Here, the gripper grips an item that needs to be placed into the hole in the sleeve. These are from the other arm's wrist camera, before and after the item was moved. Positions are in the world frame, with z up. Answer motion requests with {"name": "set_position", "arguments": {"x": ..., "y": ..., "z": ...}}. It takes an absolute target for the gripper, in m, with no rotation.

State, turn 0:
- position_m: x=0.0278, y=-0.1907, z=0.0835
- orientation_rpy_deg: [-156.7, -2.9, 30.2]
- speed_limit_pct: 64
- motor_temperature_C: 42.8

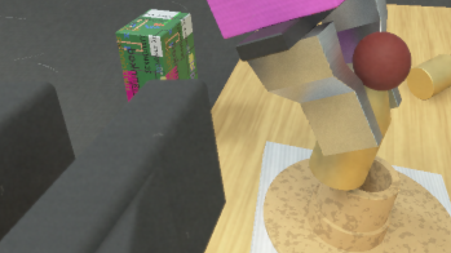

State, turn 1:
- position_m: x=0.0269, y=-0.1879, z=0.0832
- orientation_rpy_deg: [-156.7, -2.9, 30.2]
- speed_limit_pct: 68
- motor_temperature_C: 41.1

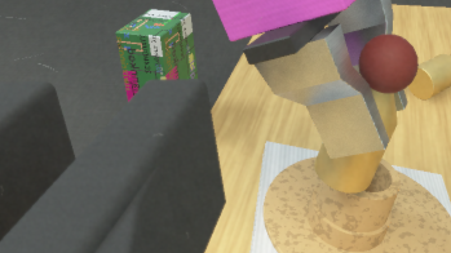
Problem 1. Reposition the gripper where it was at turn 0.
{"name": "set_position", "arguments": {"x": 0.0278, "y": -0.1907, "z": 0.0835}}
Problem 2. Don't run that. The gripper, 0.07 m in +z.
{"name": "set_position", "arguments": {"x": 0.0269, "y": -0.1879, "z": 0.1532}}
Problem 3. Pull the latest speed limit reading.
68%
